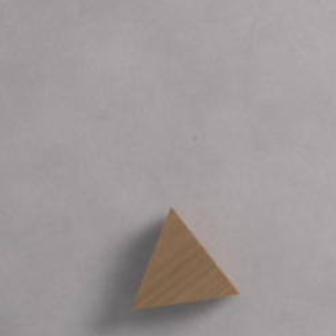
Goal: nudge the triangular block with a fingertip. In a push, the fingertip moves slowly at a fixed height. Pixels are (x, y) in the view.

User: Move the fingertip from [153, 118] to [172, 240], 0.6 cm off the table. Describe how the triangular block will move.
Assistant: It slides along with almost no turn.
